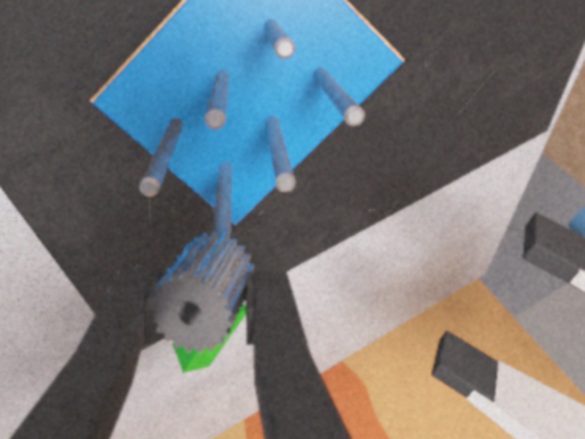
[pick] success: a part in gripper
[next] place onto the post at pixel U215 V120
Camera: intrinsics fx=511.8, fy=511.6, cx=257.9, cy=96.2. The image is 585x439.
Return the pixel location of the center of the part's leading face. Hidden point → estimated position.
(218, 267)
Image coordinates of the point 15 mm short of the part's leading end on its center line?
(198, 299)
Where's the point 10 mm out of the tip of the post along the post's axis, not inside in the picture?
(213, 132)
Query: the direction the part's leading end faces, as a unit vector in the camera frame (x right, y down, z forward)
[0.23, -0.18, 0.96]
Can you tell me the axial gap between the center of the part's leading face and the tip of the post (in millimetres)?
6 mm
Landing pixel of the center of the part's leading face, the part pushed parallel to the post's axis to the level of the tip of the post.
(218, 255)
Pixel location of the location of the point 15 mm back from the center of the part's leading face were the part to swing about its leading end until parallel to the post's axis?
(215, 302)
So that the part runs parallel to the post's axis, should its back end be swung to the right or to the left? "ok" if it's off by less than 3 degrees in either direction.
Right
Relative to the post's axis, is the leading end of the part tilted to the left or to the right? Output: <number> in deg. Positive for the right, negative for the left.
15
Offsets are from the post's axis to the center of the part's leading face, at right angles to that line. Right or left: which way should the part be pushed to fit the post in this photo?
It should be pushed to the left.
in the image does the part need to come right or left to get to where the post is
left
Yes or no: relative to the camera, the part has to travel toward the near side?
Yes
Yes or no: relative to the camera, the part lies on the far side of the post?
Yes
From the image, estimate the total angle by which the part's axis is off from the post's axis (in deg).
15 degrees
